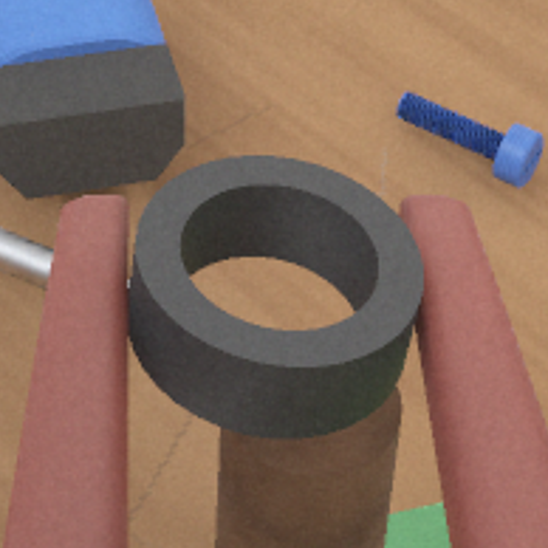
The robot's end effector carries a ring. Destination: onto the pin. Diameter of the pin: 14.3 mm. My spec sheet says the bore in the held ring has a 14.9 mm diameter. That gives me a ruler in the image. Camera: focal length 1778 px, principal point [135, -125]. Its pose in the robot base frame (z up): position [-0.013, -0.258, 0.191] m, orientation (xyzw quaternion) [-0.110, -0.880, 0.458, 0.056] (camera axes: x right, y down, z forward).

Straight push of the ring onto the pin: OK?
Not yet. Swing the ring's top 5° to the left and 3° nearer to the camera, pivoting on its bottom. Shift the ring 4 mm to the right. Then push it straight on.

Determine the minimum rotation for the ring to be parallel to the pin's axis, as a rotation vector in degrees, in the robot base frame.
[-1, 6, 0]

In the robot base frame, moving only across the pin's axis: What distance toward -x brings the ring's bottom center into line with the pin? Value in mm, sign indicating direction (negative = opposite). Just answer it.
+4

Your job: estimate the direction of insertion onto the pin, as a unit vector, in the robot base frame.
[0.00, 0.00, -1.00]

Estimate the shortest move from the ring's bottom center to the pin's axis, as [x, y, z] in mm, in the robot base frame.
[-3.6, 1.6, 0.0]
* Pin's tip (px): [311, 400]
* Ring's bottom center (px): [265, 327]
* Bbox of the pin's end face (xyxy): [222, 330, 402, 476]
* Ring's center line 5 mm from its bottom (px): [274, 281]
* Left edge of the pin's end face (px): [221, 391]
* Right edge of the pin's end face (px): [402, 409]
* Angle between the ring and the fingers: 91°
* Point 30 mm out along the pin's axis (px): [335, 119]
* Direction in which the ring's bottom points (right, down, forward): [-0.09, 0.83, 0.54]
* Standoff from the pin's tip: 8 mm
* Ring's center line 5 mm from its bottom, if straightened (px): [268, 282]
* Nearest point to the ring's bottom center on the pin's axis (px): [317, 333]
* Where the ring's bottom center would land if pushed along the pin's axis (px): [261, 394]
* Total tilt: 6°
